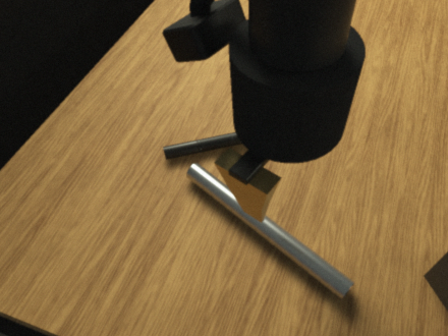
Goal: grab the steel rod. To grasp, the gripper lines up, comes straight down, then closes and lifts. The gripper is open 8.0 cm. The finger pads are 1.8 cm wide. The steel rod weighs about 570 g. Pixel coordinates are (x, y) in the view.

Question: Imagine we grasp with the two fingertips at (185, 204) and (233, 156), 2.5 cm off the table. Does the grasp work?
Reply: No
